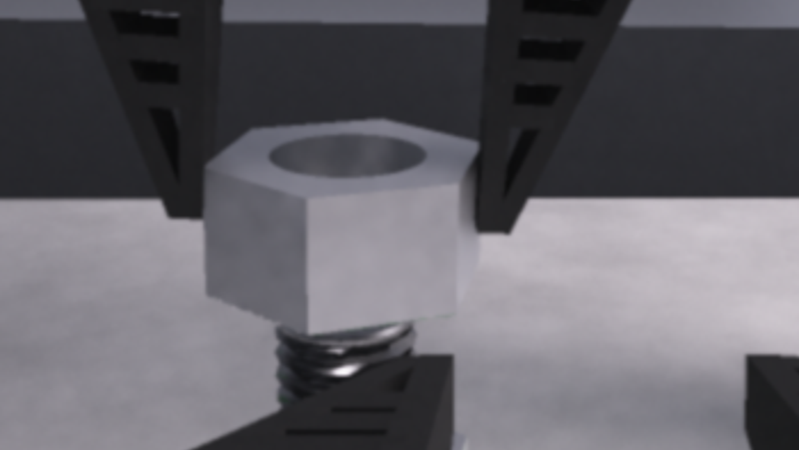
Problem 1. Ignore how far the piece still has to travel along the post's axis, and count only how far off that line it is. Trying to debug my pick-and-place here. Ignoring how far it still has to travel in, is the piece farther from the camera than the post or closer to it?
Closer
